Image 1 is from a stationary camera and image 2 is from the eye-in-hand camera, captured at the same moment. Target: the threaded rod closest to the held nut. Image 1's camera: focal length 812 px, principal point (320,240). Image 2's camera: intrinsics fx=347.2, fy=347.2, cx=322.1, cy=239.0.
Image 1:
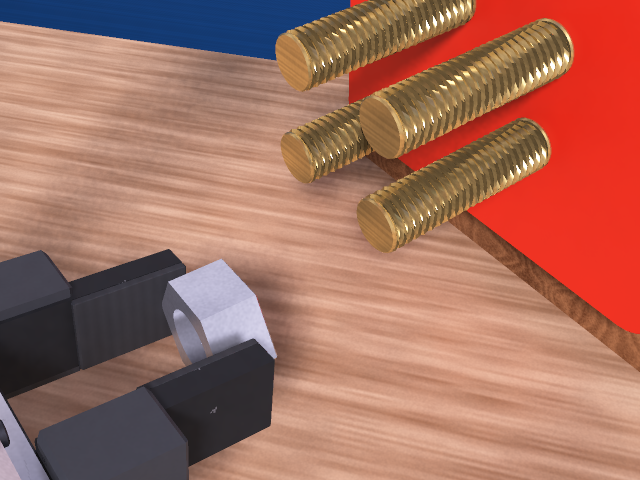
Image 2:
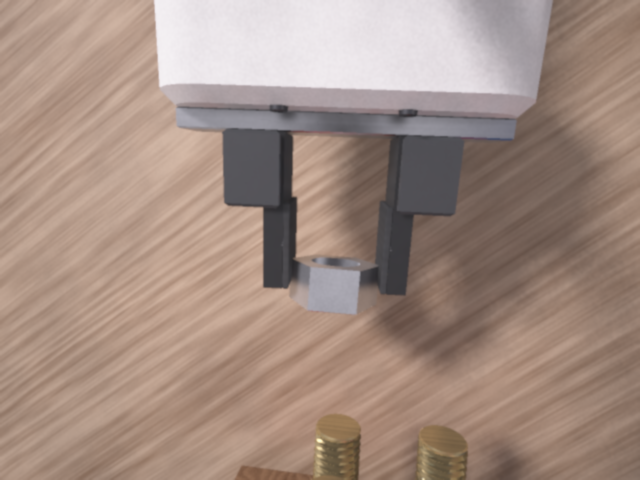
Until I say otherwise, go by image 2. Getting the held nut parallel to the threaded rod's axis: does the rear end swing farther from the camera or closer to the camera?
farther

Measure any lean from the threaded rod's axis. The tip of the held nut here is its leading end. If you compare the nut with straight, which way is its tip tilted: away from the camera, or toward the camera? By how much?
Away from the camera, 3 degrees

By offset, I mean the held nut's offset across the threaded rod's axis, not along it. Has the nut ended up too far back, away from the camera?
Yes

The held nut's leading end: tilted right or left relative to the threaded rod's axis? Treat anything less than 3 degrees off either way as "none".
none

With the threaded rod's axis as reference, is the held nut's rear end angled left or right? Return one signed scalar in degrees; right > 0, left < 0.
2
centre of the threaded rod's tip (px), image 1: (374,226)
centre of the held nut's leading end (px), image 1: (243,317)
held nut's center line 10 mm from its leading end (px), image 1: (205,335)
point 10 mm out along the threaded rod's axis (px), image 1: (343,243)
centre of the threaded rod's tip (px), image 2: (338,425)
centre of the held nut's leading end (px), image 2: (332,301)
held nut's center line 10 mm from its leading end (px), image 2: (334,272)
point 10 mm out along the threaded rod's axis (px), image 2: (340,397)
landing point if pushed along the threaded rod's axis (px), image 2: (325,422)
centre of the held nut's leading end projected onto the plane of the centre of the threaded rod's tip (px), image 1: (385,239)
